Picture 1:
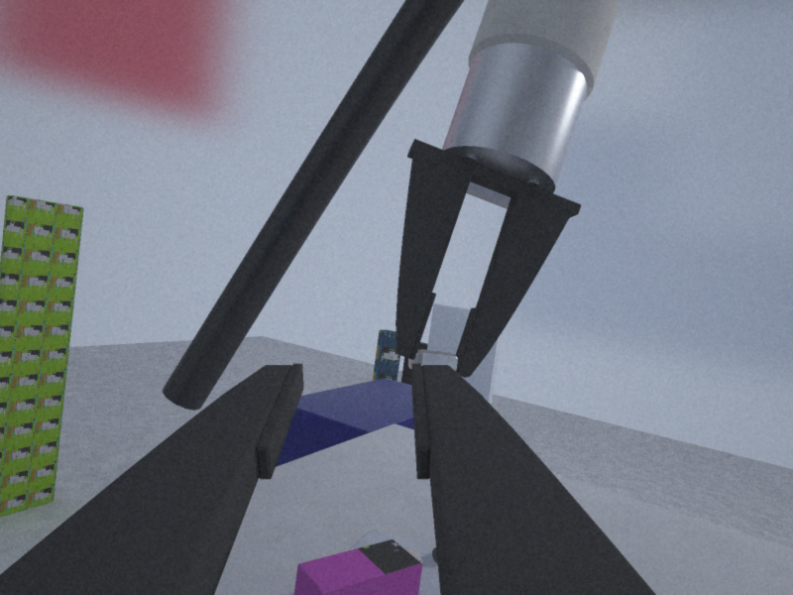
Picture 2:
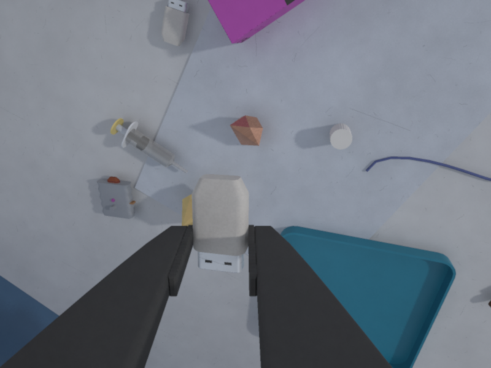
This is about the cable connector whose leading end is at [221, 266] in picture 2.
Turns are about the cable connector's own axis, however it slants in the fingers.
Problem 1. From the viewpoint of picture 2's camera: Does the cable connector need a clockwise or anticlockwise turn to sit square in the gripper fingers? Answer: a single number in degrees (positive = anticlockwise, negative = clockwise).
+12
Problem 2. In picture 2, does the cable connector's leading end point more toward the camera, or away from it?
Away
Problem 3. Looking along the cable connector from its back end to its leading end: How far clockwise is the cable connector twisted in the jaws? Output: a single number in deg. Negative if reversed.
+12
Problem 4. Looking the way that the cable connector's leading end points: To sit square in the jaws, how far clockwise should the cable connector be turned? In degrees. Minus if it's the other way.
-12
